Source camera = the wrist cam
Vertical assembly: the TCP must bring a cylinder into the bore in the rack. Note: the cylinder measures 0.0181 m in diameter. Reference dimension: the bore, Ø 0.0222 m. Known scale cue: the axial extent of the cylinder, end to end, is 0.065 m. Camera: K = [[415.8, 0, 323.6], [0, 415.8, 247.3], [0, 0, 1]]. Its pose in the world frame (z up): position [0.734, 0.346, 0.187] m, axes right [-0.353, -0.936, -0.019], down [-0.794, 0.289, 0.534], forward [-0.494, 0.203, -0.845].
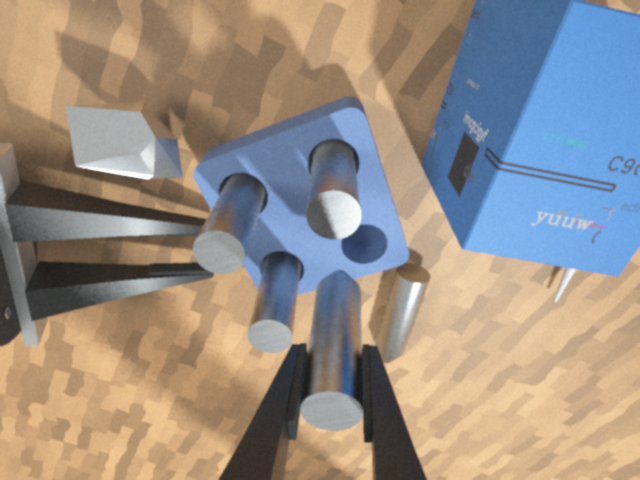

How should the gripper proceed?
Swing the cylinder's rear end 2.8° right, pivoting on its tip. Move the cylinder 12.0 mm right and 1.8 mm away from the camera. Then slide it straight in.

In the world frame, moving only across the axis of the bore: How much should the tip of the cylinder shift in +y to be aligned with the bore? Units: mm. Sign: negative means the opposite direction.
-11.1

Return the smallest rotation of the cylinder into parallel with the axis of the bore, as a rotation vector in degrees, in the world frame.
[3, 0, 0]

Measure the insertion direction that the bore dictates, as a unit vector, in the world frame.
[0.00, 0.00, -1.00]
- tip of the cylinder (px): (339, 276)
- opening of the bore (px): (364, 244)
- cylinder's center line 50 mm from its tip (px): (333, 370)
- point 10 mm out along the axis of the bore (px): (365, 256)

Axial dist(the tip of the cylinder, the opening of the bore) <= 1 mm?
no
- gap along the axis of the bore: 26.4 mm
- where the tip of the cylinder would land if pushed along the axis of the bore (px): (338, 243)
